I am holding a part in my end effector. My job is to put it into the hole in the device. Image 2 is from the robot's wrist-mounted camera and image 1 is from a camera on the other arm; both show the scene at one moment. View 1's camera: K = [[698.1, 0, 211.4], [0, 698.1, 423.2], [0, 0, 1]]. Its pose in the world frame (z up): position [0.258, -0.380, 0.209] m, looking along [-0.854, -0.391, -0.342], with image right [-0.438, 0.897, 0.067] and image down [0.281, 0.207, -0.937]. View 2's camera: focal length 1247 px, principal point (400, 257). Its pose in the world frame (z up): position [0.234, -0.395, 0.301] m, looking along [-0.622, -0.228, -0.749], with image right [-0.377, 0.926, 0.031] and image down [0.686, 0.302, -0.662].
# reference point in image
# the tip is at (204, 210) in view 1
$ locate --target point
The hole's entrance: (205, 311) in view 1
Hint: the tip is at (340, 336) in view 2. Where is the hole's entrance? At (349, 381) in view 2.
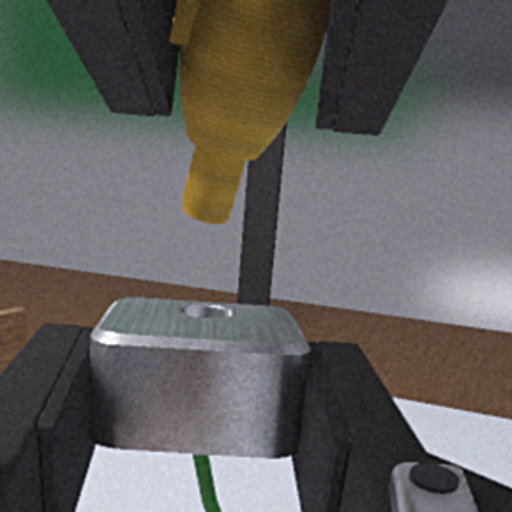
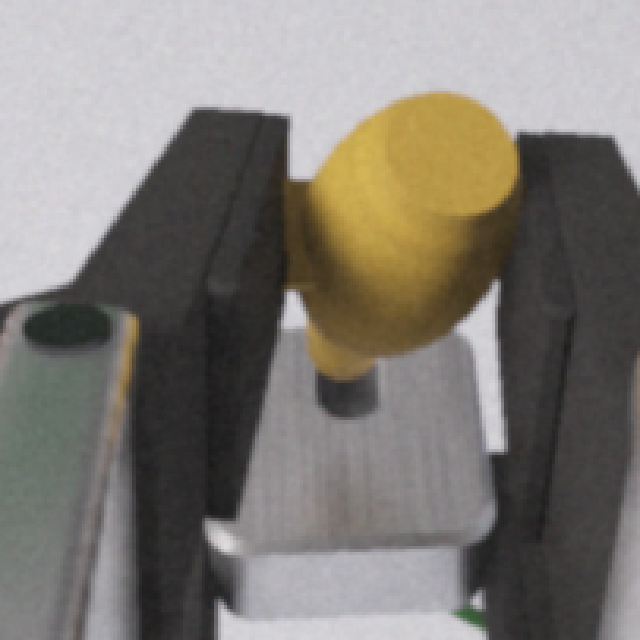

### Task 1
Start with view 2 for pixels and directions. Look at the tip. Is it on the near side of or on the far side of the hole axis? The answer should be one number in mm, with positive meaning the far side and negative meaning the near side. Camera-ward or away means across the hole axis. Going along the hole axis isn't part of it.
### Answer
-5.5
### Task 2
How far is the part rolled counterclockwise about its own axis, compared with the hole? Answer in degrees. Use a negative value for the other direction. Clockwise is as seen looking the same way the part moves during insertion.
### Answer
+4
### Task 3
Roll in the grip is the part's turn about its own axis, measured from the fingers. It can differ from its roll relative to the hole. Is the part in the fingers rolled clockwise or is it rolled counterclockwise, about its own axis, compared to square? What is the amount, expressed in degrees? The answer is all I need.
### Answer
9 degrees counterclockwise
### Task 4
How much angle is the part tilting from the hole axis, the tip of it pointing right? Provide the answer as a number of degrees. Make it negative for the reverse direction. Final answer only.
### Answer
-12
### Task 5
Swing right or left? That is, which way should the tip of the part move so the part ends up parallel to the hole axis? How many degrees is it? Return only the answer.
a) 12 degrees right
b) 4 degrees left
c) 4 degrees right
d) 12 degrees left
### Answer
a
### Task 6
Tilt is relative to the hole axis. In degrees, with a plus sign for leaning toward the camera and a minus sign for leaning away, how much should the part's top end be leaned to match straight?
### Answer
-17°
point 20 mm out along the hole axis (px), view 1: (214, 176)
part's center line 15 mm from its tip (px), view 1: (234, 101)
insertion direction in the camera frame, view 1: [-0.07, 0.94, 0.34]
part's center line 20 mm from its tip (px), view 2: (388, 256)
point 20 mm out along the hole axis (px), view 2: (349, 264)
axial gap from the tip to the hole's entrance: 15.5 mm
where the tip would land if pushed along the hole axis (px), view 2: (341, 423)
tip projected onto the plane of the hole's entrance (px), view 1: (198, 317)
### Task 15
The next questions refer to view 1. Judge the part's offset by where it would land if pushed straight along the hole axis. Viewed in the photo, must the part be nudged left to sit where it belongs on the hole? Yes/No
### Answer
No
